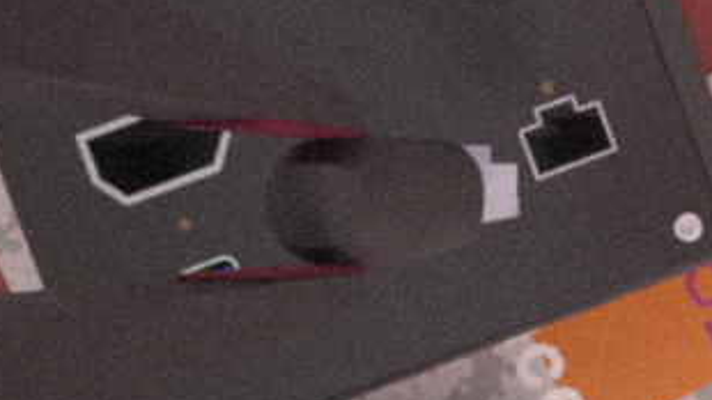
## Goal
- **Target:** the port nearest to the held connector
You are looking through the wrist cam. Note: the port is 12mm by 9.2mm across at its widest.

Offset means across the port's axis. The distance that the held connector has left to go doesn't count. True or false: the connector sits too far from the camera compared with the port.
True
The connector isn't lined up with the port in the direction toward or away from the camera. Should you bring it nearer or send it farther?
Nearer
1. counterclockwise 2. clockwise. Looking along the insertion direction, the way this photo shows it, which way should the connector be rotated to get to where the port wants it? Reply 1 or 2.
1
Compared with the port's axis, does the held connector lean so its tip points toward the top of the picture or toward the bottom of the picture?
Up
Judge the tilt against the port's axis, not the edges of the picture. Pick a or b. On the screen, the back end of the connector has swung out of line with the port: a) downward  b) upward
a
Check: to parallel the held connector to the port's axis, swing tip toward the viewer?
Yes
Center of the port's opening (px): (567, 140)
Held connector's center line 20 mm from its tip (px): (398, 197)
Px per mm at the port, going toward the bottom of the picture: 6.6
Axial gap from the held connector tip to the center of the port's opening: 26.4 mm
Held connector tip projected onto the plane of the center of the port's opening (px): (546, 193)
